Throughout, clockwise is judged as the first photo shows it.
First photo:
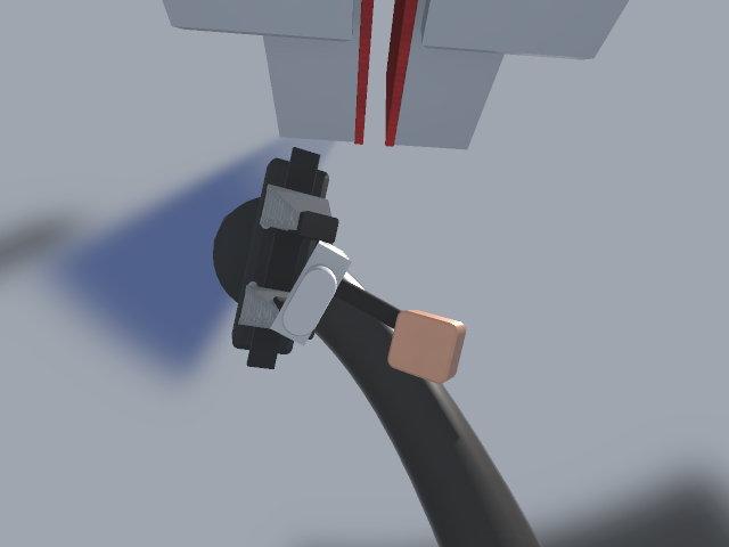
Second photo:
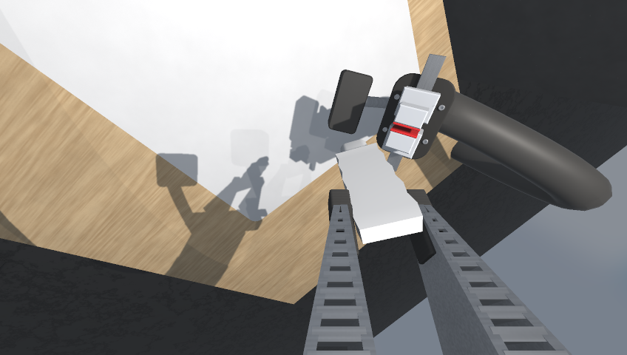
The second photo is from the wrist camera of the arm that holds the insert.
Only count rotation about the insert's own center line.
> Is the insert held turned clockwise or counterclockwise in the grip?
clockwise
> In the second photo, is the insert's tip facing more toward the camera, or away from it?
away
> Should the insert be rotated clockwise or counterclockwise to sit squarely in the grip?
counterclockwise
